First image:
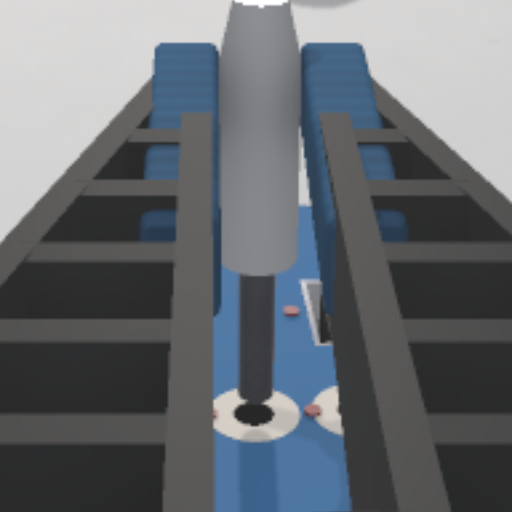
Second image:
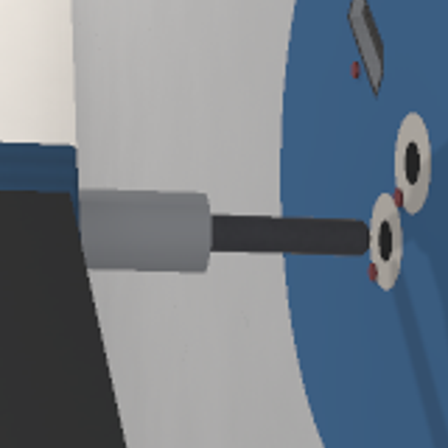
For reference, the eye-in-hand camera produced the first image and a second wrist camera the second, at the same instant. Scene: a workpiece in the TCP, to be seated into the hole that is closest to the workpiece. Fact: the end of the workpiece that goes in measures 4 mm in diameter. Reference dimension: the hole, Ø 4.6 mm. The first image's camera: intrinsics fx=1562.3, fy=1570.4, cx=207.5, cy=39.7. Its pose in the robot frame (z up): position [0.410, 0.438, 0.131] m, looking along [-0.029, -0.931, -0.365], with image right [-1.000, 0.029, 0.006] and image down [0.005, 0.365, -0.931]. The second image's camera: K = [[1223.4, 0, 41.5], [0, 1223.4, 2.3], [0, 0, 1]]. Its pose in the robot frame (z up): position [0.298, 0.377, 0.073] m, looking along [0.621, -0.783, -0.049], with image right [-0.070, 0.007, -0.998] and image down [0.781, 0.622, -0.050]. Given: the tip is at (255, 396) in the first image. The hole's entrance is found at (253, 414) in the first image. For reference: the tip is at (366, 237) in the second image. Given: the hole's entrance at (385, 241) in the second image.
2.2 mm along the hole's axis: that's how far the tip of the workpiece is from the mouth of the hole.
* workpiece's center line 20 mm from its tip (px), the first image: (257, 239)
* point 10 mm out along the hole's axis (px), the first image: (255, 337)
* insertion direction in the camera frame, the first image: [-0.01, 0.93, 0.36]
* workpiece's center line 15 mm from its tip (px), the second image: (230, 233)
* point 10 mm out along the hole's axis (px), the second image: (295, 237)
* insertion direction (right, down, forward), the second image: [1.00, 0.05, 0.05]
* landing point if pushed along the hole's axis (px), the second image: (385, 238)
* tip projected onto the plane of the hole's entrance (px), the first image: (255, 413)
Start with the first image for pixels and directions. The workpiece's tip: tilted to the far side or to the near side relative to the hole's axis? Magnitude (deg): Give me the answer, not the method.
0°
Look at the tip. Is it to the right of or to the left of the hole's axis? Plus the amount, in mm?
0.2 mm right
